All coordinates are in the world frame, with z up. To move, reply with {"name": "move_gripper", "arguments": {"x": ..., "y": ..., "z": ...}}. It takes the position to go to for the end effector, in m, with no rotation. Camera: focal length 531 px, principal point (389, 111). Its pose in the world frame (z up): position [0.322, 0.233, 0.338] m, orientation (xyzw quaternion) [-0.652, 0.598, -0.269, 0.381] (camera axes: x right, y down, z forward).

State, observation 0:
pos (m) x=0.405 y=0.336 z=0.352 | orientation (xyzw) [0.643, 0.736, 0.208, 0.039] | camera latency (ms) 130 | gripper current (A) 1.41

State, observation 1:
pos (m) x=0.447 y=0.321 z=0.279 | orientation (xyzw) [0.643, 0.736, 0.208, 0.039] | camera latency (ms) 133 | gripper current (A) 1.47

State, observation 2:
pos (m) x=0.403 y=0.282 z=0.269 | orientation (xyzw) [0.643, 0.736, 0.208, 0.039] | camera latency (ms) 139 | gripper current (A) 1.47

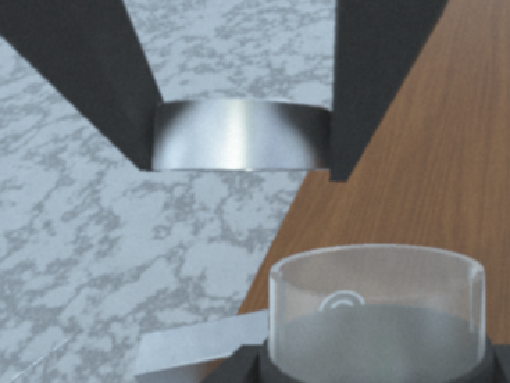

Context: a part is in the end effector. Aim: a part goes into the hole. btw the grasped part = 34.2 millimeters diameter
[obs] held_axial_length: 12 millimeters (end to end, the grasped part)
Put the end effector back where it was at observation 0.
{"name": "move_gripper", "arguments": {"x": 0.405, "y": 0.336, "z": 0.352}}
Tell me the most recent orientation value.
[0.643, 0.736, 0.208, 0.039]
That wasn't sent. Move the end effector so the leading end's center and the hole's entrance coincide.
{"name": "move_gripper", "arguments": {"x": 0.389, "y": 0.254, "z": 0.259}}
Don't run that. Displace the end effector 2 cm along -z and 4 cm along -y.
{"name": "move_gripper", "arguments": {"x": 0.403, "y": 0.242, "z": 0.249}}
